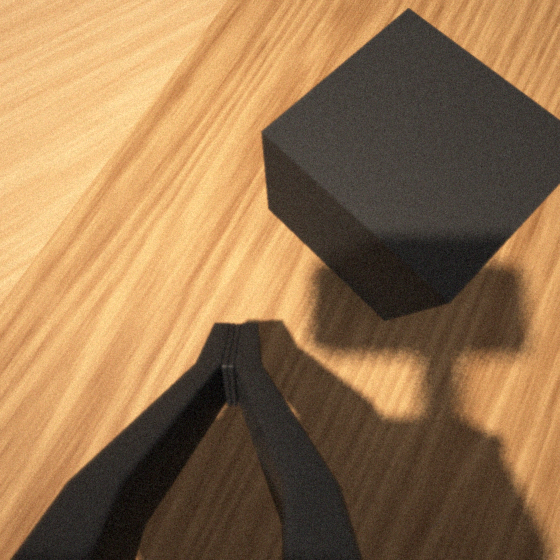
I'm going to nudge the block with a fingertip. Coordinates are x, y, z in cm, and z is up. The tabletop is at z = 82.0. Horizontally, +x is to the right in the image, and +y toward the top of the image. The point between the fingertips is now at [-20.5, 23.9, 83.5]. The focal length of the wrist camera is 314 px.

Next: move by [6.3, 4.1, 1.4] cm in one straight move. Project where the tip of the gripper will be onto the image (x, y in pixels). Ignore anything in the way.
[448, 200]

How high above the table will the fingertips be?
2.8 cm

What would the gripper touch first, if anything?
The block

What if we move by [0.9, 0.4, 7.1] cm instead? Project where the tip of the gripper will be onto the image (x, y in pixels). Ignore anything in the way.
[236, 284]

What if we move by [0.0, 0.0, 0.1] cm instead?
[237, 342]
